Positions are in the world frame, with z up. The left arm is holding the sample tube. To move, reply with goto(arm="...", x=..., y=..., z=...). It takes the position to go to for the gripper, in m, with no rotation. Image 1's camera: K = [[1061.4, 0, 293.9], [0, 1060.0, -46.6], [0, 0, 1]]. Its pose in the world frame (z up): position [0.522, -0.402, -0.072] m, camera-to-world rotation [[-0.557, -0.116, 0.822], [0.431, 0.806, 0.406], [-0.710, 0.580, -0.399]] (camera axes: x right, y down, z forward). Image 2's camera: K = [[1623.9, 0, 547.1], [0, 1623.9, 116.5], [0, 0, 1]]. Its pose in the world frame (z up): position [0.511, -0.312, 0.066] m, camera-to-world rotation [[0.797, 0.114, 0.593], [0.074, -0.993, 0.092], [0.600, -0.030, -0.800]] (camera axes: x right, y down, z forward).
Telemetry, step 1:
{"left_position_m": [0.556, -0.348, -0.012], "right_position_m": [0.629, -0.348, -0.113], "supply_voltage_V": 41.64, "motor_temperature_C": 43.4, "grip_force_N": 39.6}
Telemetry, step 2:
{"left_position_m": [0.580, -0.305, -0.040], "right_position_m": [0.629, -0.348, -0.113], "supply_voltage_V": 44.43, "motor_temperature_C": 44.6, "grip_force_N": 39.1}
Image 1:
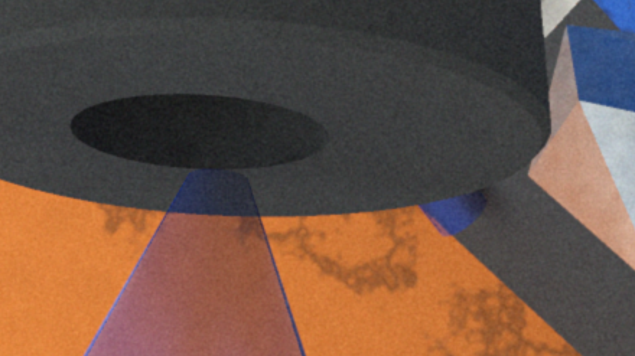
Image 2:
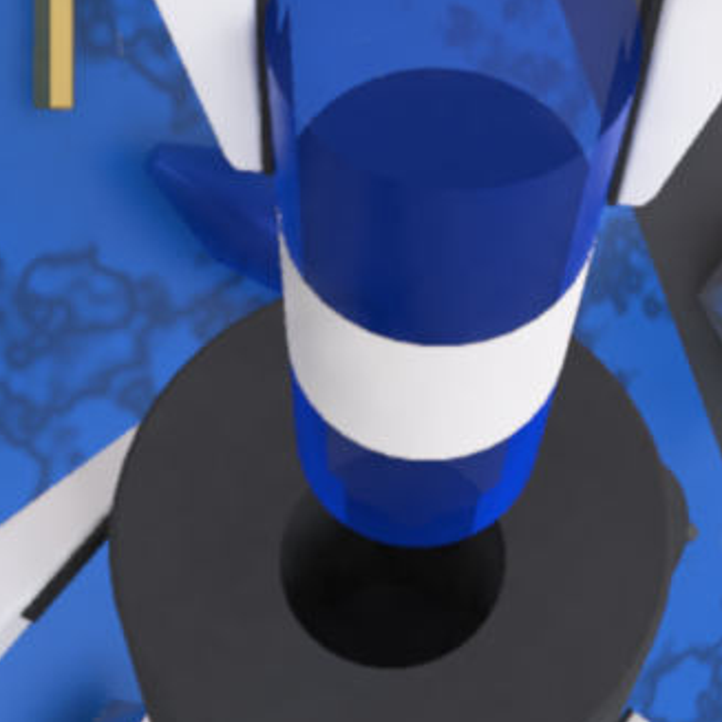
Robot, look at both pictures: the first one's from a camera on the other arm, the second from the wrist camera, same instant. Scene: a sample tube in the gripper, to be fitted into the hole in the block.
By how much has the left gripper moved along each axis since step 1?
[0.024, 0.043, -0.028]
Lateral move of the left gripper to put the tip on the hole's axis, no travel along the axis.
goto(arm="left", x=0.577, y=-0.310, z=-0.038)
